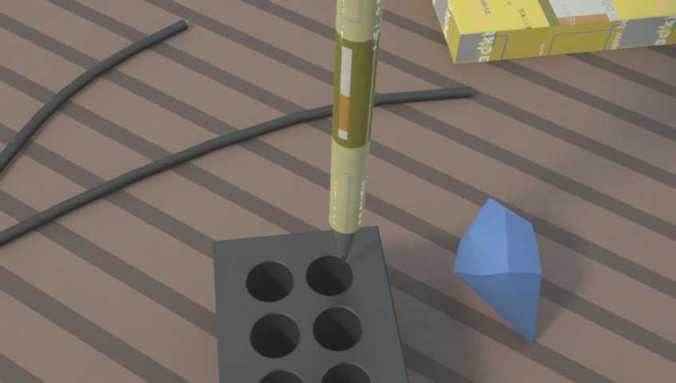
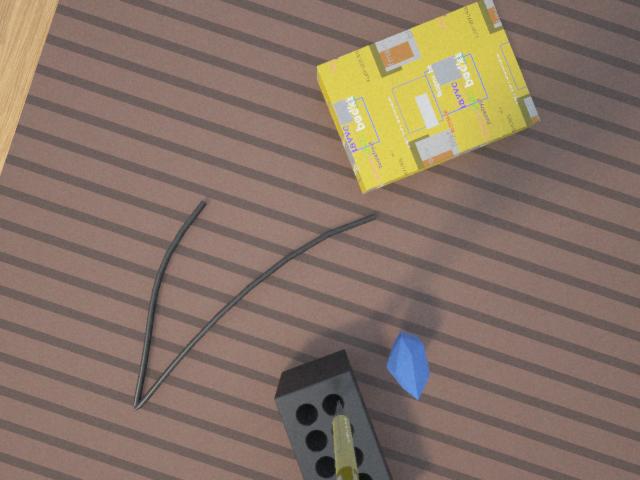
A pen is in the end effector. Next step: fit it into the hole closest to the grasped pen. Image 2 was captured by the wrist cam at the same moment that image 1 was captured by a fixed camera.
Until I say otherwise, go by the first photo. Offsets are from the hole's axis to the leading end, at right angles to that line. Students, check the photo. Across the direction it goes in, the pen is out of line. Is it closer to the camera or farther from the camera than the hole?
Farther
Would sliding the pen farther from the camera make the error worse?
Yes
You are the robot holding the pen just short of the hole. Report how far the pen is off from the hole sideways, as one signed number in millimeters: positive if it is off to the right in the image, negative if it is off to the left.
+4 mm
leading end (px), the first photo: [343, 262]
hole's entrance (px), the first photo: [329, 274]
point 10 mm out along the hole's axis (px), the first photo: [330, 257]
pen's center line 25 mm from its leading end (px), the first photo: [346, 216]
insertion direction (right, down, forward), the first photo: [-0.03, 0.61, 0.79]
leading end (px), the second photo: [338, 400]
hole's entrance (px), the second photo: [333, 405]
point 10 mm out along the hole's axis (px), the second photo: [334, 414]
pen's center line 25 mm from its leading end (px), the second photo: [341, 425]
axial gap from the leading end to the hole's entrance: 2 mm
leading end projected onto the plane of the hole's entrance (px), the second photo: [338, 398]
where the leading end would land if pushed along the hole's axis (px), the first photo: [343, 266]
